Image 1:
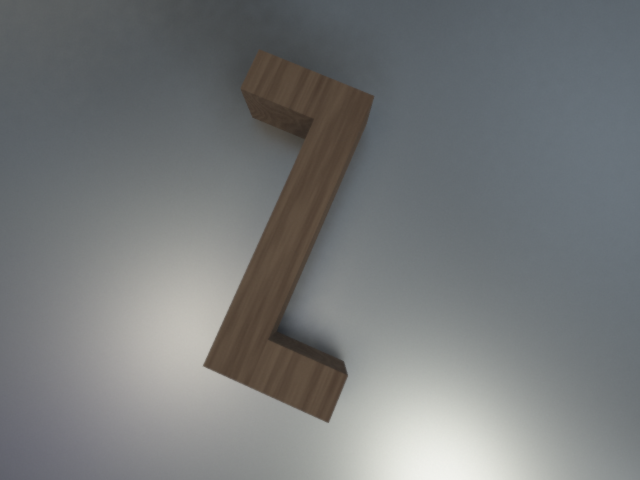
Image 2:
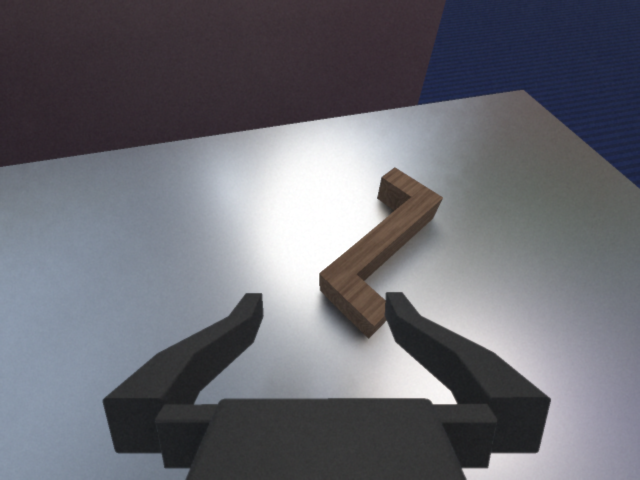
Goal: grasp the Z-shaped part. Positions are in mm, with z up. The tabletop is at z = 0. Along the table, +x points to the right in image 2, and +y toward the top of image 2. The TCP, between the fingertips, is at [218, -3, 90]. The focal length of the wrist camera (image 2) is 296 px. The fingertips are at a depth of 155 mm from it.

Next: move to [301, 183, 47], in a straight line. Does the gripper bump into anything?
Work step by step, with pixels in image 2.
Path of the gripper's tip: [323, 304] to [405, 144]
Height above the table: 90 mm to 47 mm
Nothing is in the way.
Answer: No
